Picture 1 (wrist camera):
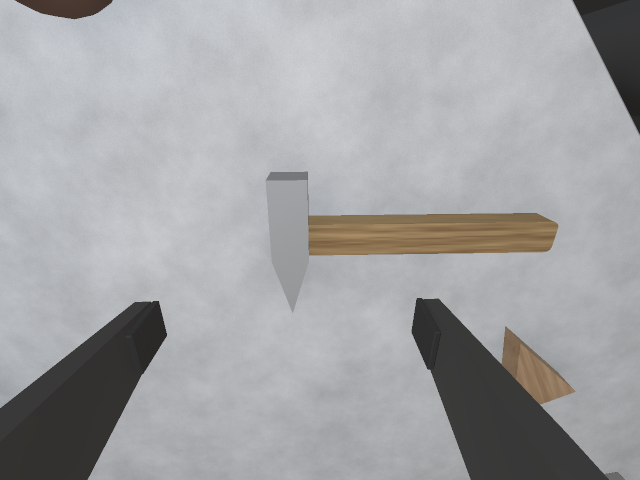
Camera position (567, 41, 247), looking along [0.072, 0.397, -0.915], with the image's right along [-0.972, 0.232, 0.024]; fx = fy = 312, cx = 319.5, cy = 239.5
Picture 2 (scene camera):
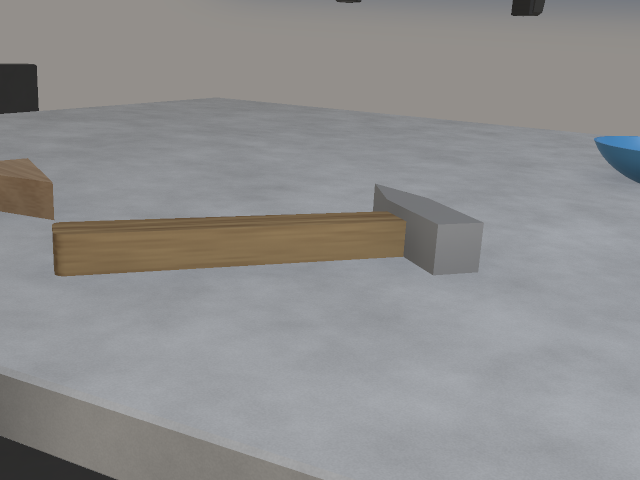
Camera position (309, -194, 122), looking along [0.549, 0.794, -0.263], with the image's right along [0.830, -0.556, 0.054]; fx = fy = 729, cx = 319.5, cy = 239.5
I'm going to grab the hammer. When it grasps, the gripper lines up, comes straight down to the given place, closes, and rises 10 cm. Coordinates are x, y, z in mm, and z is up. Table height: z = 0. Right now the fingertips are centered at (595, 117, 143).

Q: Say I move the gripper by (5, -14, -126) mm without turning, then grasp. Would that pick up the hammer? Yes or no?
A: Yes
